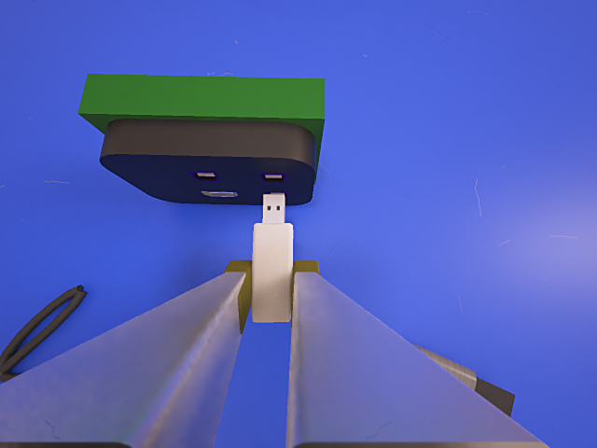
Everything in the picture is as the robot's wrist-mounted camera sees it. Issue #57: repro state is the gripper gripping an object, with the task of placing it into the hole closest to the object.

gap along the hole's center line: 7 mm
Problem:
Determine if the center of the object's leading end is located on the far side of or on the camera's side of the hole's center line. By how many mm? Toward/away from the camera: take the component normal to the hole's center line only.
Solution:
far side, 3 mm
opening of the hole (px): (273, 178)
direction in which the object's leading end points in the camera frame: [0.00, -0.97, 0.24]
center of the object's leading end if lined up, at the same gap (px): (272, 194)
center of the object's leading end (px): (274, 197)
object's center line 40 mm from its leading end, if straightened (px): (269, 301)
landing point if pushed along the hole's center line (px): (275, 181)
